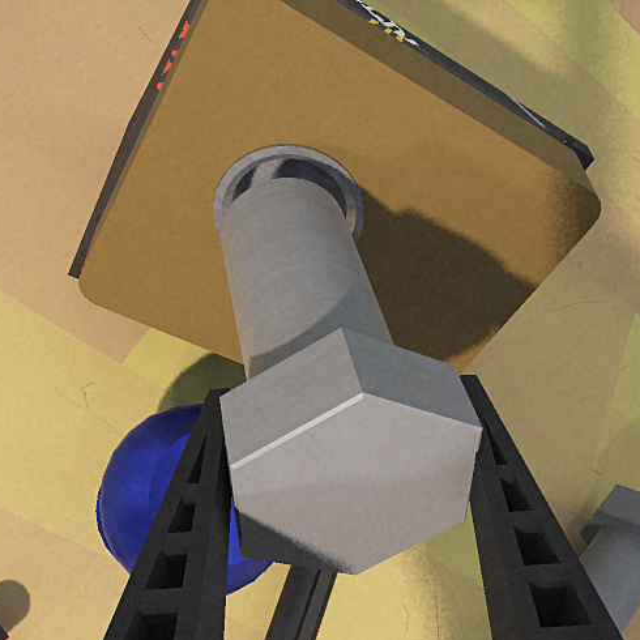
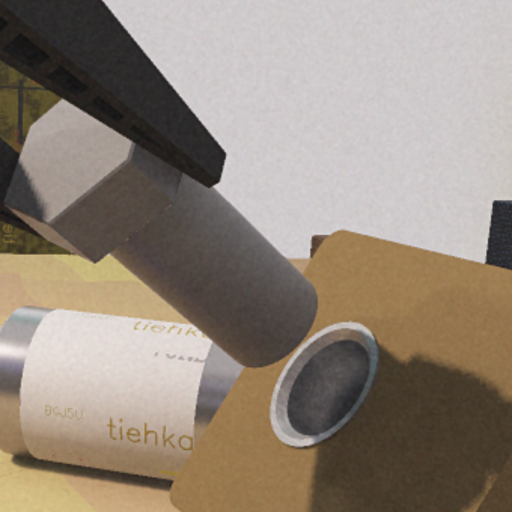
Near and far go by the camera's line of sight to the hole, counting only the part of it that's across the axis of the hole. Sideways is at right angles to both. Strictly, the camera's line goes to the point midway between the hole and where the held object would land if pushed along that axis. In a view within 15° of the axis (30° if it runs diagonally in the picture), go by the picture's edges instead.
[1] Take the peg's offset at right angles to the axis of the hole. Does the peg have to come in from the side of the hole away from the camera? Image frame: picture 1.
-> No
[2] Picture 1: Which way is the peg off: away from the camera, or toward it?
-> toward
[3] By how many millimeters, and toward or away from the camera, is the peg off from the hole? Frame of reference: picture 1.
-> 7 mm toward the camera.
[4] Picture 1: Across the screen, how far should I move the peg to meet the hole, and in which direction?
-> 1 mm to the right
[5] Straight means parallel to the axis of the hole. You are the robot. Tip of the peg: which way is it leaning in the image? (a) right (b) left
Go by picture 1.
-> b
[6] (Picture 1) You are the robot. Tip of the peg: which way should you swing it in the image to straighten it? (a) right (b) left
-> a
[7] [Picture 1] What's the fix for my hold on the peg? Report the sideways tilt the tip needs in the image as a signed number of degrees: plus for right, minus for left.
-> 10°
